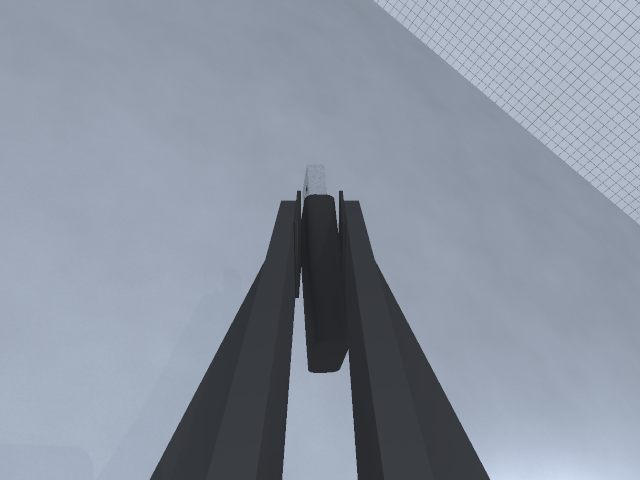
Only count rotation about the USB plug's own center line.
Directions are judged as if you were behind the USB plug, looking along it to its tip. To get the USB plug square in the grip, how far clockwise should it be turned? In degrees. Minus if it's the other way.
-7
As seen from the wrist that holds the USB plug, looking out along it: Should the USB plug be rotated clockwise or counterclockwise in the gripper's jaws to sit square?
counterclockwise
